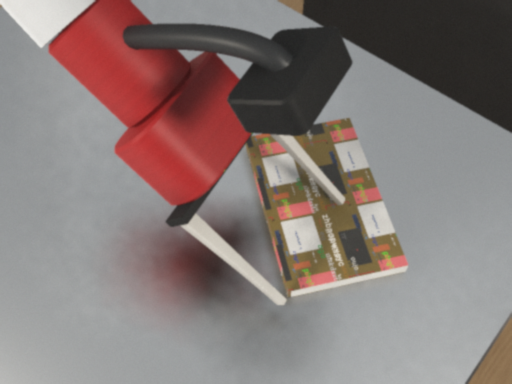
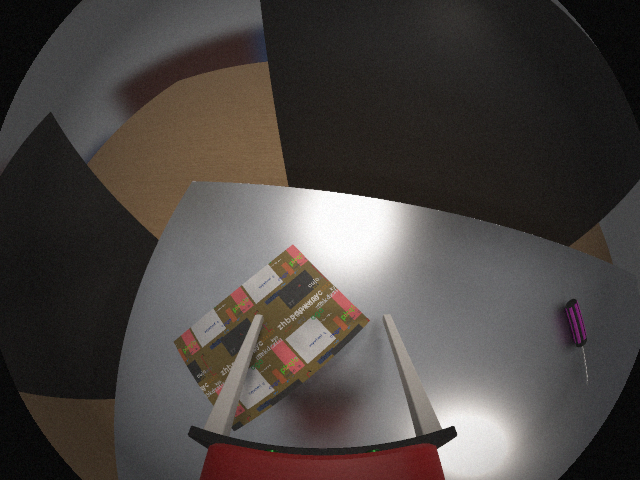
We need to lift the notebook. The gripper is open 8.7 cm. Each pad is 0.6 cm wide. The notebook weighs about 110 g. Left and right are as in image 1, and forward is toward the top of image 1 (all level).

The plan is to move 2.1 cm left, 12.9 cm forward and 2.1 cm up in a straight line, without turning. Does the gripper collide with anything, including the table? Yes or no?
No
